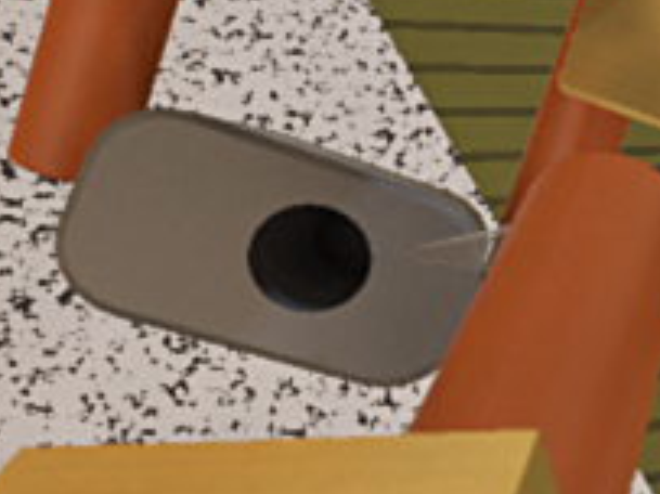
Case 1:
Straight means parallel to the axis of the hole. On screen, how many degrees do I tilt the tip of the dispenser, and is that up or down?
4°, up
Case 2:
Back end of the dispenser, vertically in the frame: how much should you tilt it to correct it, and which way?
4°, down
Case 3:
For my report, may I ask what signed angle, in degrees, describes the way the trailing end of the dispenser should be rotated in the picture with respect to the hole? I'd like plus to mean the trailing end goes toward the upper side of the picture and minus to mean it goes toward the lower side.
-4°
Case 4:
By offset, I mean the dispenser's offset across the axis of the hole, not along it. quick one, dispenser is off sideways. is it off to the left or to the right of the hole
to the right
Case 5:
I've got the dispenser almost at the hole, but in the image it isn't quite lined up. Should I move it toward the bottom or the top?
bottom
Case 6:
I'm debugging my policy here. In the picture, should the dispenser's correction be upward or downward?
Downward
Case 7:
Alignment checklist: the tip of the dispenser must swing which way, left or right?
right
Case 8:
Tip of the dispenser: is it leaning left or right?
Left.
